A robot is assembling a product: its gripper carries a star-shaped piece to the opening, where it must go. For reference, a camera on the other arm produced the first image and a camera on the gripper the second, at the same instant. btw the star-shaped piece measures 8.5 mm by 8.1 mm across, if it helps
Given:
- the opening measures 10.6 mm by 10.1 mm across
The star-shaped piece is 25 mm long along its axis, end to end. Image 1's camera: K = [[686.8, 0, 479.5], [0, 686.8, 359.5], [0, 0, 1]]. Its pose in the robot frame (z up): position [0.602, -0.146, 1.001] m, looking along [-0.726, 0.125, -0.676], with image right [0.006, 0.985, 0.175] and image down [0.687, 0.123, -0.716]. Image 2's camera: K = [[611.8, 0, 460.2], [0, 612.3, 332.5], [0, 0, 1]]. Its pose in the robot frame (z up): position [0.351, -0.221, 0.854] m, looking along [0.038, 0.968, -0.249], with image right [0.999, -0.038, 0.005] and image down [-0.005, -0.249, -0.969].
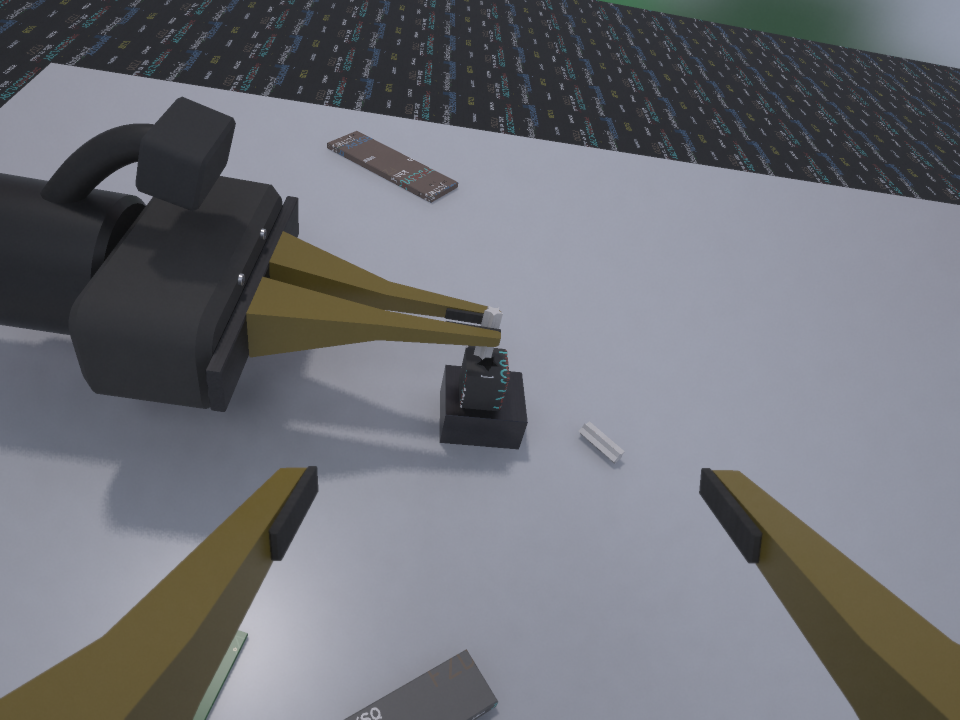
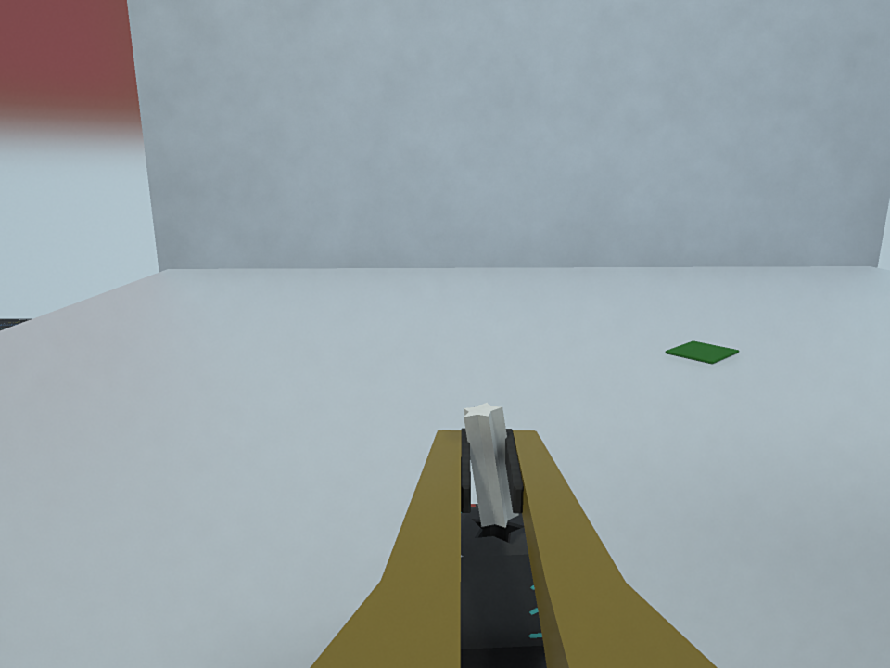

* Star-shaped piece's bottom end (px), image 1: [482, 354]
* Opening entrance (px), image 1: [487, 362]
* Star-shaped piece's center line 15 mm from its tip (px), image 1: [489, 328]
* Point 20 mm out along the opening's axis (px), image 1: [495, 330]
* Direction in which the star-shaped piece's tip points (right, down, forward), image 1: [-0.21, 0.81, 0.55]
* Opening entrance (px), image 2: [496, 527]
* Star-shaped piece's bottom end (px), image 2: [498, 518]
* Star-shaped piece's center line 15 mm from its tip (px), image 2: [487, 453]
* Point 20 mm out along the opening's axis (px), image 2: [498, 443]
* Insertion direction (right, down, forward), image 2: [-0.01, 0.97, 0.25]
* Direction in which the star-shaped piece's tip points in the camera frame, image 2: [0.15, 0.96, 0.21]
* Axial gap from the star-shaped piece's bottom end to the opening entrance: 0.4 cm
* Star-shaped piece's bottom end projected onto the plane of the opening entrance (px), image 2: [497, 535]
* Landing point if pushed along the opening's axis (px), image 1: [480, 361]
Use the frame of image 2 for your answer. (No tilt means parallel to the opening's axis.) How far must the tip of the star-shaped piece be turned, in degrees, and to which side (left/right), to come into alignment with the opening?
9 degrees, left
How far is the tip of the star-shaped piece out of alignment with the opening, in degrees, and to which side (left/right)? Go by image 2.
9 degrees, right
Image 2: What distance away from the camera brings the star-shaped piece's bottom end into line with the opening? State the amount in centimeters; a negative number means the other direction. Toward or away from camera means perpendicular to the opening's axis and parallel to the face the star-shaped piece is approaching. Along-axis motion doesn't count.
0.3
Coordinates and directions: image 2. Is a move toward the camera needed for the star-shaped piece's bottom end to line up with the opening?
No
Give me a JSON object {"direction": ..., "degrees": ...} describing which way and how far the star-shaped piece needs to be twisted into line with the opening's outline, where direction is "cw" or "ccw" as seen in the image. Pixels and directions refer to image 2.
{"direction": "ccw", "degrees": 4}
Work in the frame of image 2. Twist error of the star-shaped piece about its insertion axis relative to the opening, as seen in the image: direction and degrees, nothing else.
clockwise 4°
